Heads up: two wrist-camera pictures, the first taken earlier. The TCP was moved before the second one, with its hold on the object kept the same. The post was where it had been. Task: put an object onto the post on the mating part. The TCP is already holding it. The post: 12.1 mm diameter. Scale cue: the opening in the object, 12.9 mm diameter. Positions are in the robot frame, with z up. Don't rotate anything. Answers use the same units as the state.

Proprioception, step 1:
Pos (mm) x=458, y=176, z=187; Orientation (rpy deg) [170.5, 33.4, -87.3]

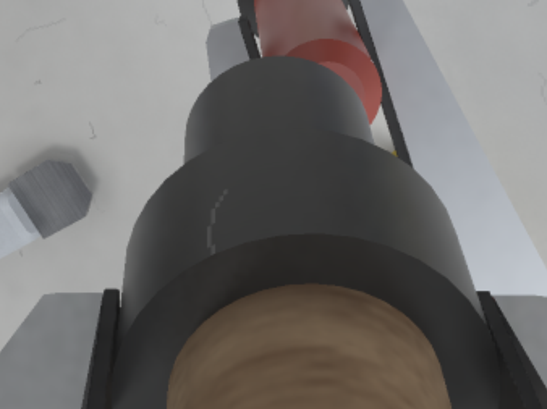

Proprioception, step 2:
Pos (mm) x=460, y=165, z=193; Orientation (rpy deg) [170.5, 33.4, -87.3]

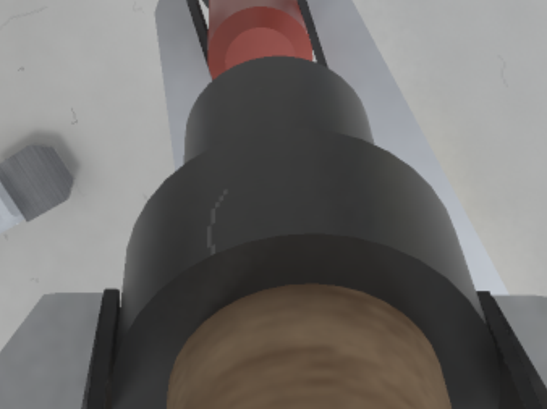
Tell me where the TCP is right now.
x=460, y=165, z=193

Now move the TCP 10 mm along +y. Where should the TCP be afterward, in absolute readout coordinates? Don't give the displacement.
x=460, y=175, z=193

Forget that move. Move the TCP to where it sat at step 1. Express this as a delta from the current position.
x=-2, y=11, z=-6
